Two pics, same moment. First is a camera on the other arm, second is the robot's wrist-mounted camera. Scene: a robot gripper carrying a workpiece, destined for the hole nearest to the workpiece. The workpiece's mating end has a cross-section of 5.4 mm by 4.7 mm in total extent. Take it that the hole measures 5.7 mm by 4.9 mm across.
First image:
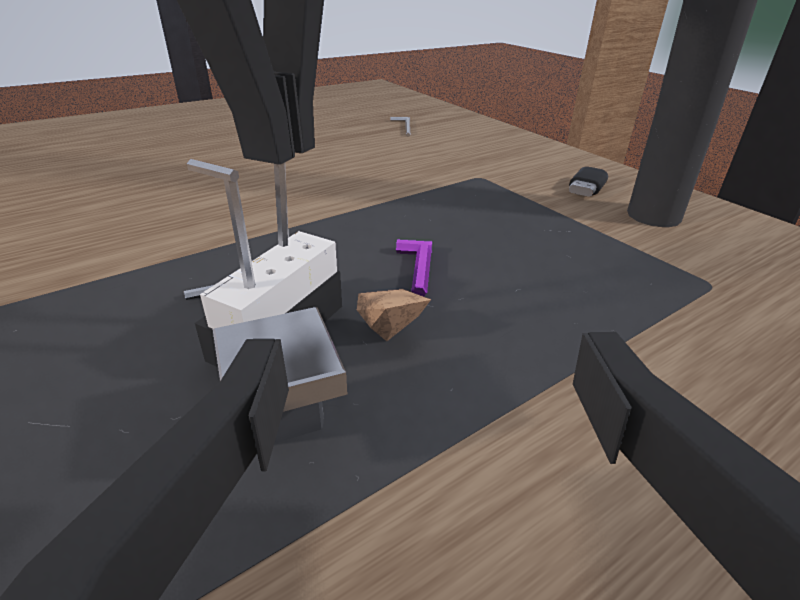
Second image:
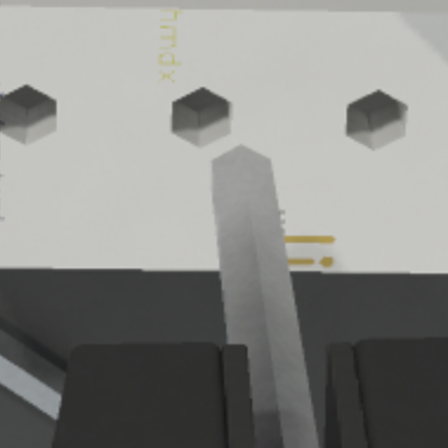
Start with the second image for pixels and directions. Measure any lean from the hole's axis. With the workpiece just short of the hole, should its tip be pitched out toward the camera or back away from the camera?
Out toward the camera
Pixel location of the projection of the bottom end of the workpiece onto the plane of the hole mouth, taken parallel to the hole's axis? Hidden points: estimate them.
(235, 118)
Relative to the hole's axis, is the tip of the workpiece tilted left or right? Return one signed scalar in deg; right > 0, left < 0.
-0.7
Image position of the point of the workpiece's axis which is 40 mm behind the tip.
(275, 426)
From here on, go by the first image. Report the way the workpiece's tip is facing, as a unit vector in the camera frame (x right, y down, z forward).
[-0.10, 0.79, 0.60]
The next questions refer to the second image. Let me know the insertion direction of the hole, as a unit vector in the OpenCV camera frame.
[-0.02, -0.47, 0.88]
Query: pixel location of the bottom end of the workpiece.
(240, 173)
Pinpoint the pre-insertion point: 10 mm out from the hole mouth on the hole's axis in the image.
(206, 176)
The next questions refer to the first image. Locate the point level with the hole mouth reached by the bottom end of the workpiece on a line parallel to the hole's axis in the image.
(285, 261)
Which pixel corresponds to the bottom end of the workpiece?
(283, 244)
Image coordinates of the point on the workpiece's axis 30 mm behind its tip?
(280, 188)
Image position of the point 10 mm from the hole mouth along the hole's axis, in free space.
(287, 241)
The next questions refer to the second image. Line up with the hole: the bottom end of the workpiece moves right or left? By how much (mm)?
left, 2.7 mm
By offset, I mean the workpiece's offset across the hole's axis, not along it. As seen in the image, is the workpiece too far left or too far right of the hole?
Too far right
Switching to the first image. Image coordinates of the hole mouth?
(289, 258)
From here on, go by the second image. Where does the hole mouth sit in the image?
(201, 117)
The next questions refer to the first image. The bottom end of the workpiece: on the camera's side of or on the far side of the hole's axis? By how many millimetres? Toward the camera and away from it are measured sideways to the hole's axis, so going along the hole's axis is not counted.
camera's side, 2.0 mm
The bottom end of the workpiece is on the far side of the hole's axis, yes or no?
no
